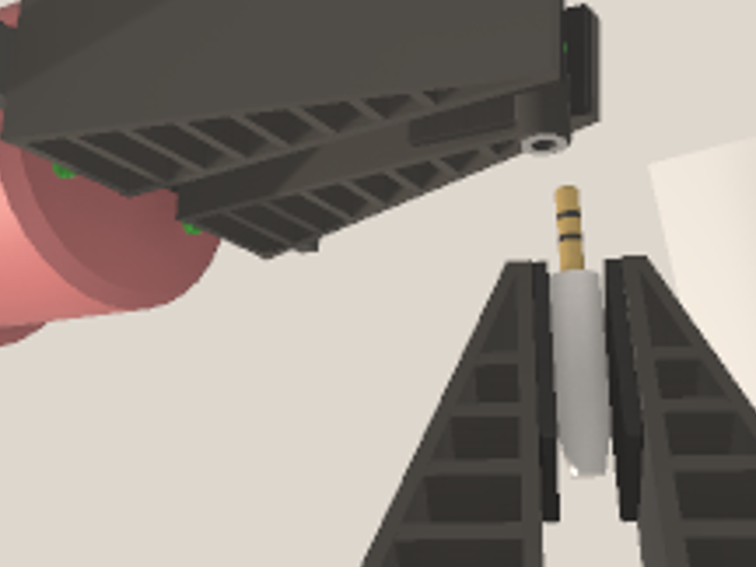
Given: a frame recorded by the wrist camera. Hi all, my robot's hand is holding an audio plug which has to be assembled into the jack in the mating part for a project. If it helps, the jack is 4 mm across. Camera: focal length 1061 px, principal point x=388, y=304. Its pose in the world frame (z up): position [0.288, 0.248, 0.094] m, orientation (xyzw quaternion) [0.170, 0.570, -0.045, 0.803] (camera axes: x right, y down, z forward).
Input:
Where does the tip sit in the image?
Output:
x=566, y=188
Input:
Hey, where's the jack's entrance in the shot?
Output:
x=544, y=144
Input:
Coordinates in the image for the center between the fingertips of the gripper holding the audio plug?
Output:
x=575, y=305
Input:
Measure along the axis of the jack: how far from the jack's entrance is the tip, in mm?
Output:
6.7 mm
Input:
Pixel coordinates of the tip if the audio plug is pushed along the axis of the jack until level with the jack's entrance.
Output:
x=564, y=146
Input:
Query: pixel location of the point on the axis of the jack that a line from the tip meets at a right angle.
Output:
x=546, y=186
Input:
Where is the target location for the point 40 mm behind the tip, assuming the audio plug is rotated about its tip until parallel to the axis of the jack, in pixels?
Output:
x=581, y=458
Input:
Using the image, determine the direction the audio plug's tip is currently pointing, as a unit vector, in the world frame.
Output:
[0.00, -0.99, -0.11]
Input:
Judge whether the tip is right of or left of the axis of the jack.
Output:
right
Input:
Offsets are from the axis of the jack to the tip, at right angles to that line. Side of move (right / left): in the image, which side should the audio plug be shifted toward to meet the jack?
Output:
Left
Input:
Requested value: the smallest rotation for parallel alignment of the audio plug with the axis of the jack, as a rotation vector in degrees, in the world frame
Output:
[1, 0, 0]
